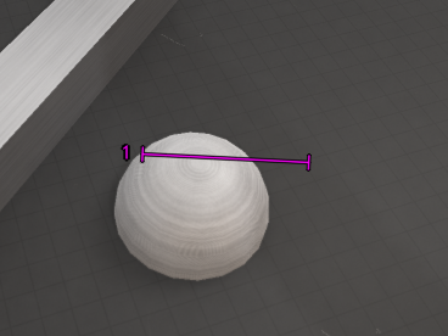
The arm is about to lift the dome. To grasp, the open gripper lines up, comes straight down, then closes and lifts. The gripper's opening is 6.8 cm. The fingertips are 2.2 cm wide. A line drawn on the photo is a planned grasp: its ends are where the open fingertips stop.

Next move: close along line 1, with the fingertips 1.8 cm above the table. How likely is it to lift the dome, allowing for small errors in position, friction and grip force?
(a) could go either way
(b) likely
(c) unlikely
c
